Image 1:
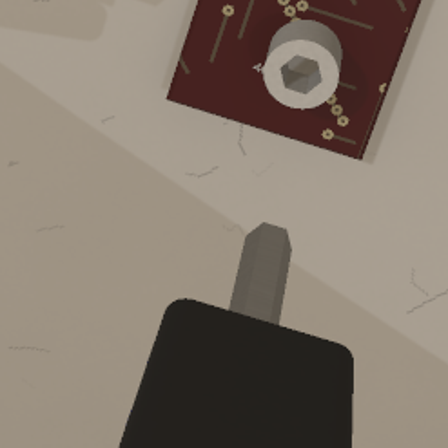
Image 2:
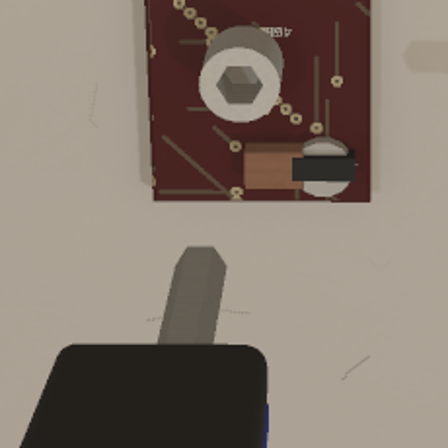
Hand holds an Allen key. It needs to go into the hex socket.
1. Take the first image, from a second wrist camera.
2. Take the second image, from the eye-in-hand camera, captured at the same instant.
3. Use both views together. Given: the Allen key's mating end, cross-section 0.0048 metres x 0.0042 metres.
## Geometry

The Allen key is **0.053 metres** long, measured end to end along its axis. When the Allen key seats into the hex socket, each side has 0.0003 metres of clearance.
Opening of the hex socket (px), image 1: (301, 74)
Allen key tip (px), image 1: (269, 241)
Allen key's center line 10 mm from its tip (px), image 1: (257, 297)
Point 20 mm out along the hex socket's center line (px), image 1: (286, 147)
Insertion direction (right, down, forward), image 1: [0.01, -0.30, 0.95]
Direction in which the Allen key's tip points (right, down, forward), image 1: [0.01, -0.30, 0.95]
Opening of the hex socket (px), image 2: (239, 85)
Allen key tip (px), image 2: (201, 264)
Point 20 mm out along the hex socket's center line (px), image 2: (223, 163)
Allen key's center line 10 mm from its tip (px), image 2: (189, 324)
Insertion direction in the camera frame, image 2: [0.01, -0.30, 0.95]
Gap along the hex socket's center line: 40.3 mm
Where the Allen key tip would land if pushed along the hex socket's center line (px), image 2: (238, 85)
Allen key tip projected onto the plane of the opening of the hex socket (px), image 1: (302, 75)
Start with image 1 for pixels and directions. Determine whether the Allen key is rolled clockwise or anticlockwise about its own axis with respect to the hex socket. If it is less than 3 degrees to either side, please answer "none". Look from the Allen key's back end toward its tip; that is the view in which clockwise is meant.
none
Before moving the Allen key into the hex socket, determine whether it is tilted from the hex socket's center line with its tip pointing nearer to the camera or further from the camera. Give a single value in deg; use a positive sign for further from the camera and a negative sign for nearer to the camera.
0
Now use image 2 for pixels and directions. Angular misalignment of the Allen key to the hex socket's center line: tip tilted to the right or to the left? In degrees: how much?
0 degrees
